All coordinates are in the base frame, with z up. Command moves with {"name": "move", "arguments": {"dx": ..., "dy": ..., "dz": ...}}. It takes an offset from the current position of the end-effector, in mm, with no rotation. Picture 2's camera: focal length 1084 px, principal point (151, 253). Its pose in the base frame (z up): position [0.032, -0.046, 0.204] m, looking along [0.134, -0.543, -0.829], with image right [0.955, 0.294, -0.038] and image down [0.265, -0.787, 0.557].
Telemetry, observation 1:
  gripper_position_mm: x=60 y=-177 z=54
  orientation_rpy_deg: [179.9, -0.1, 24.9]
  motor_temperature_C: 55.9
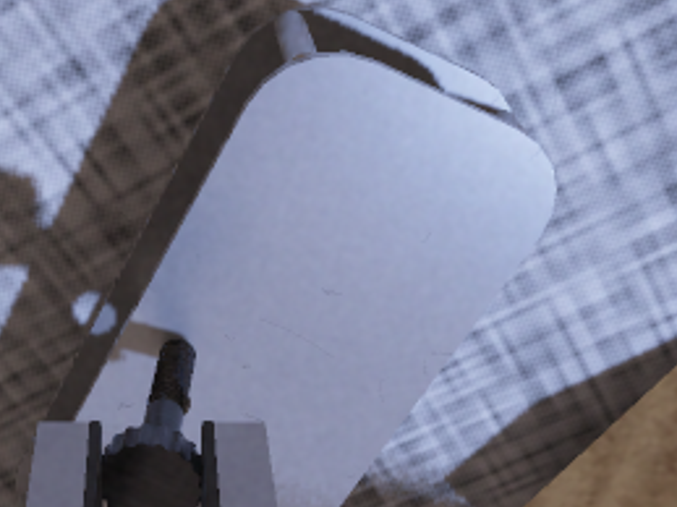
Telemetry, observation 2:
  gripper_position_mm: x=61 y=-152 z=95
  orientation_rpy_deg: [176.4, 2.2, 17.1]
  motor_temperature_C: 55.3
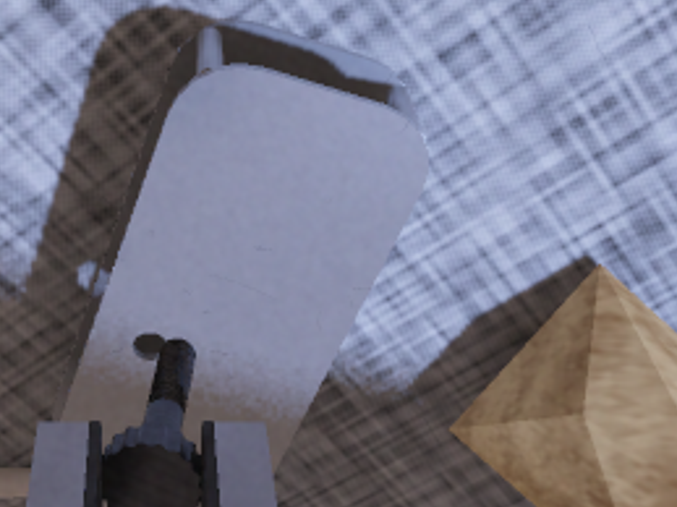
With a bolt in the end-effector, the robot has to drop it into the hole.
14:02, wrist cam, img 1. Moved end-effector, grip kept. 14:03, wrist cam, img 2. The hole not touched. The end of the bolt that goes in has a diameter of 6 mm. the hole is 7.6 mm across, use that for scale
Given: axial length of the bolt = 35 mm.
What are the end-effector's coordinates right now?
x=61 y=-152 z=95
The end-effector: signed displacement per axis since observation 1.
x=1 y=25 z=41
